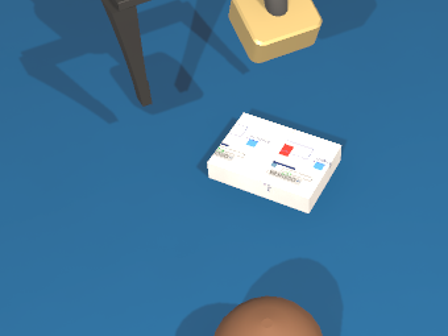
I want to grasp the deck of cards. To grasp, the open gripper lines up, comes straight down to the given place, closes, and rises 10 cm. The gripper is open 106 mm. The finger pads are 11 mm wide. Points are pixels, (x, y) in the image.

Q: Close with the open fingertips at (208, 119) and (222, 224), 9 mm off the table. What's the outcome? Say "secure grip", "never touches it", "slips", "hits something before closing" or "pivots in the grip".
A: slips
